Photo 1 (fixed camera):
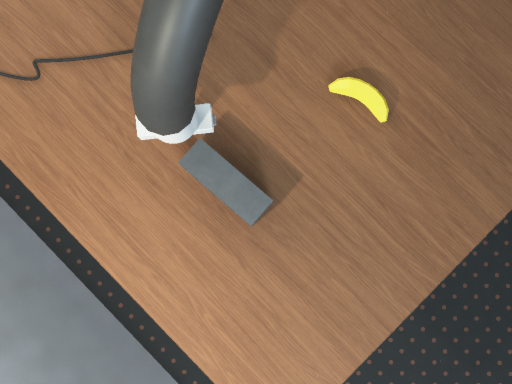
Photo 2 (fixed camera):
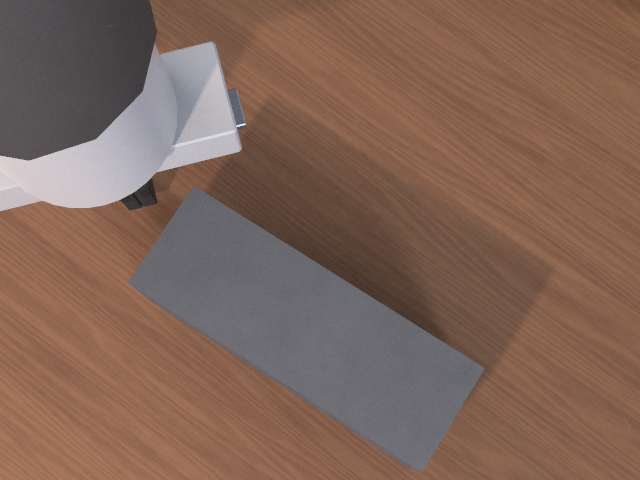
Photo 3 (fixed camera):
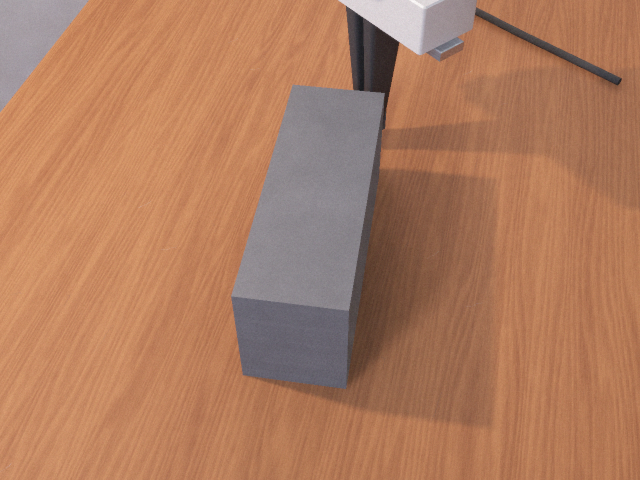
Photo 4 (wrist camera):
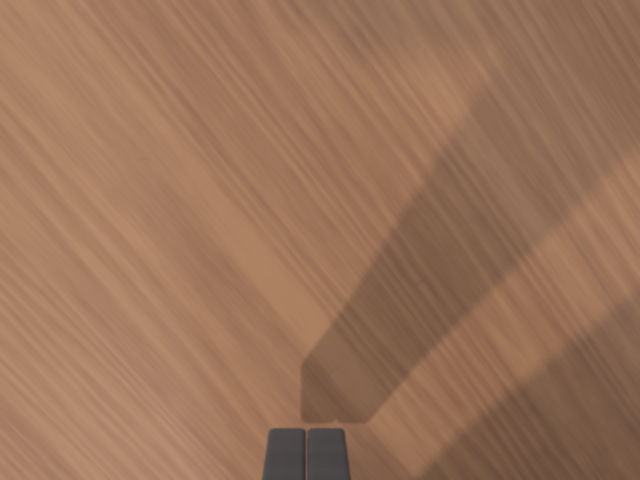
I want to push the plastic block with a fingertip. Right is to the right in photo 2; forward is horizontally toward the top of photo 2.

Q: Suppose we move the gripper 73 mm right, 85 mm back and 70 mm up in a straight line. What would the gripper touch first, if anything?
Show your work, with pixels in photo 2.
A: Path of the gripper's tip: (140, 193) to (279, 353)
Height above the table: 10 mm to 81 mm
After 27 mm, a finger hits the plastic block at (173, 216).
Answer: The plastic block
